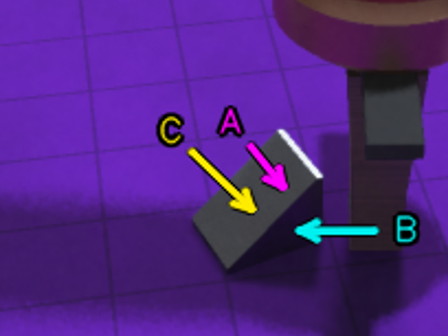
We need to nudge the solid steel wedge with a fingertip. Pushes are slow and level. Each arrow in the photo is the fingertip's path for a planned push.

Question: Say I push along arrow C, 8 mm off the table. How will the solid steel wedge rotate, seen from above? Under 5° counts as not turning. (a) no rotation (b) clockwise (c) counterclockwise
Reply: c
